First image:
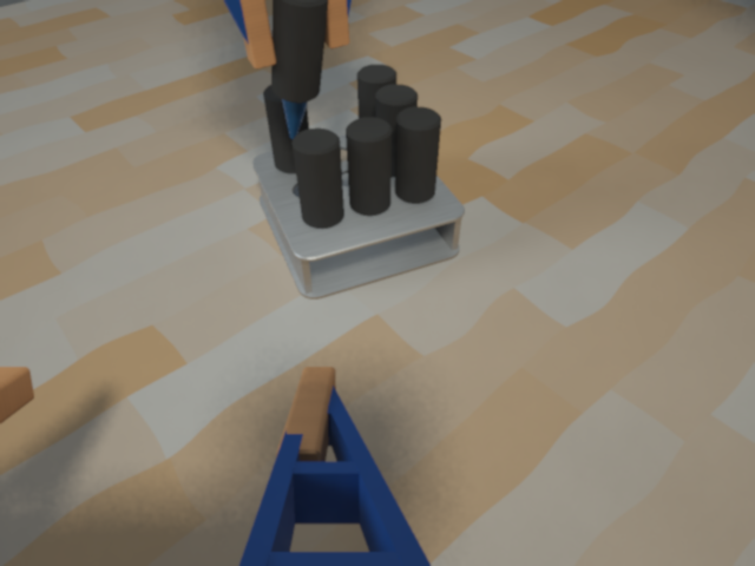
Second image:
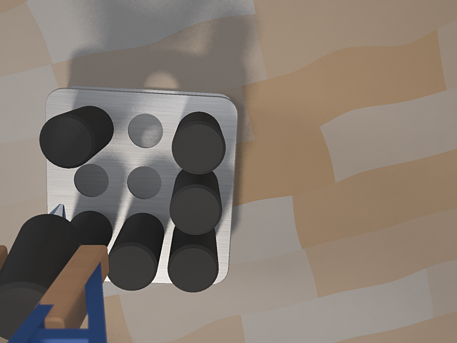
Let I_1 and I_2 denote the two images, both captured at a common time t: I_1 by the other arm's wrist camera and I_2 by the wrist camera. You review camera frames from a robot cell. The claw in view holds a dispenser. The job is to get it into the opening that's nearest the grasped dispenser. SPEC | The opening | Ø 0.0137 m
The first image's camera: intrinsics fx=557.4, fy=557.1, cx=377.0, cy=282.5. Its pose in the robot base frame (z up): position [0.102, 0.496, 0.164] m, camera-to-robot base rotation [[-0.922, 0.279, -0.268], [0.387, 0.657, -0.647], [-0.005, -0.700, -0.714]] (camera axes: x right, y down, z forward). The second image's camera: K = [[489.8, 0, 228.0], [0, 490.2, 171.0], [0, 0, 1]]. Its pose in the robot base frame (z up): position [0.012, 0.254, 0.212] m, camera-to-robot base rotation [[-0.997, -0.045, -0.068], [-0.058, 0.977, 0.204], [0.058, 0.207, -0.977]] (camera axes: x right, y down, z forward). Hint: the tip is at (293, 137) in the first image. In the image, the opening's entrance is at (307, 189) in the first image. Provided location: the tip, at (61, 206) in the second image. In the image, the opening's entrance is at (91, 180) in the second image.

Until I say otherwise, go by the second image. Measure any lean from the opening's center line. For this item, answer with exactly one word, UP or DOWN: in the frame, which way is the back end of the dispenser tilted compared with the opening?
DOWN

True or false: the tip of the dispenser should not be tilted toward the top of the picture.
True

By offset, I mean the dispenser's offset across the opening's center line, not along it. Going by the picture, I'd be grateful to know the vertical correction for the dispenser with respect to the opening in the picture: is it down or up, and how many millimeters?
Up, 2.6 mm

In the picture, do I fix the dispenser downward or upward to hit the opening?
Fix it upward in the picture.

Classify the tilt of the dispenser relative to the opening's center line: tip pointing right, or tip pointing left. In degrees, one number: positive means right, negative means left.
-6

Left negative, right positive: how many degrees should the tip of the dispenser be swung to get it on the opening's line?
6°
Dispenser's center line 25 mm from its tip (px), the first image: (296, 81)
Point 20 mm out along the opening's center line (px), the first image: (303, 149)
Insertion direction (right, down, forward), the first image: [0.00, 0.70, 0.71]
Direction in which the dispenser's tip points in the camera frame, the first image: [-0.16, 0.60, 0.78]
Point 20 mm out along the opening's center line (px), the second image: (79, 193)
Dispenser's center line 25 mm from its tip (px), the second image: (47, 244)
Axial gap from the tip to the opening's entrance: 28.0 mm
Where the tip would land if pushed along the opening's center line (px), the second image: (80, 187)
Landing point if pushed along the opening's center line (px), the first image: (300, 195)
